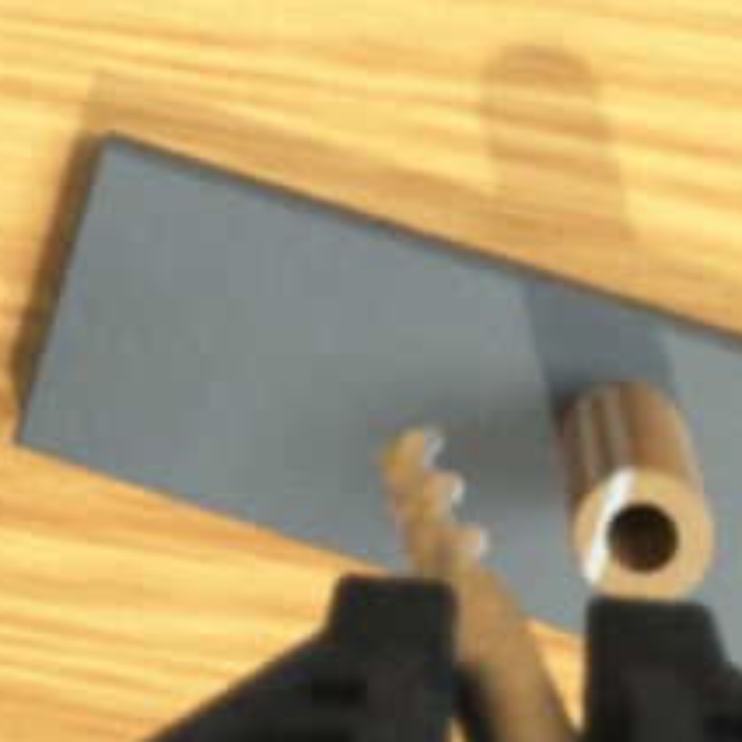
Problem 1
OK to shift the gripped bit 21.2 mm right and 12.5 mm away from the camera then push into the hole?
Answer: Not yet. Tilt the gripped bit's back end 8 degrees left and 7 degrees away from the camera, pivoting on its leading end. Then make that move, and guide it straight in.
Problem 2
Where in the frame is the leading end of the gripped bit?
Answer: [410, 449]
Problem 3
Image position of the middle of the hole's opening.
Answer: [641, 538]
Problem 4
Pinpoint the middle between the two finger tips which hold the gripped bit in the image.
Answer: [517, 686]
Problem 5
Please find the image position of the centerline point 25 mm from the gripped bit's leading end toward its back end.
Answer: [438, 524]
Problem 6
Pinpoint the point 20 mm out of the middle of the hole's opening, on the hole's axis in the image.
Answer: [660, 635]
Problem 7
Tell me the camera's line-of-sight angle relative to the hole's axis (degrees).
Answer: 23
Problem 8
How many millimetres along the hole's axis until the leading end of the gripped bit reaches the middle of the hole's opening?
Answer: 9.0 mm
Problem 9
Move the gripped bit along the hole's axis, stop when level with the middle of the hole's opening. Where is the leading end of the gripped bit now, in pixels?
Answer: [414, 414]
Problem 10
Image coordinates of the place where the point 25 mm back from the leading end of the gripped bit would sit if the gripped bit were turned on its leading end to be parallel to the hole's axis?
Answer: [397, 566]
